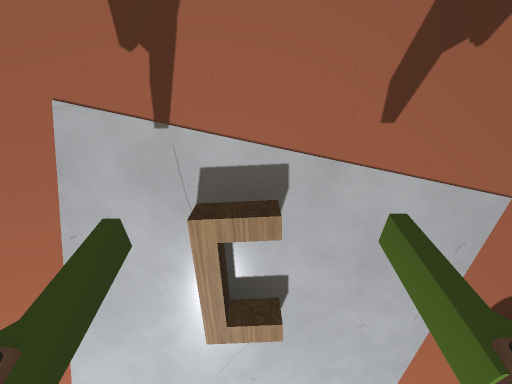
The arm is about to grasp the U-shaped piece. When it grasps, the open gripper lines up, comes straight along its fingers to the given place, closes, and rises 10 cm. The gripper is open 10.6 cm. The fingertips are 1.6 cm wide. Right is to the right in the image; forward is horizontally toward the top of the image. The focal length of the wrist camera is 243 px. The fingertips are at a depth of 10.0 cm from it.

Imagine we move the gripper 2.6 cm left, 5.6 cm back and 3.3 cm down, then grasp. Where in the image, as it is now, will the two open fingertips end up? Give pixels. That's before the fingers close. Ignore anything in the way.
(126, 286) and (298, 283)

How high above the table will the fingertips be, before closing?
1.4 cm

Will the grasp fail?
No.
